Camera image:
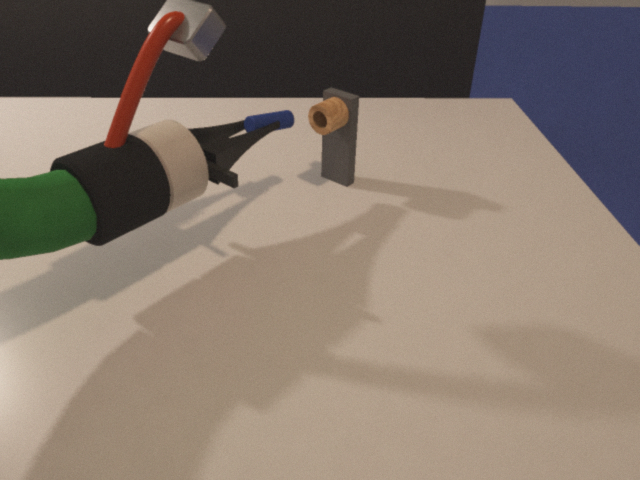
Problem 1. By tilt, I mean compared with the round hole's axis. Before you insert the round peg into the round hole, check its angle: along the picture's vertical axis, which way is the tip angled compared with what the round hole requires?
Down
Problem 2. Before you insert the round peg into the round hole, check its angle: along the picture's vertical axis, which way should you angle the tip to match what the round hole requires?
Up
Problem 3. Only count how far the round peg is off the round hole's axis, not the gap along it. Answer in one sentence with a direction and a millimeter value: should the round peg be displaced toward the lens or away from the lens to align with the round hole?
It should be displaced 24.9 mm toward the lens.
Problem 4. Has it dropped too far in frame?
No
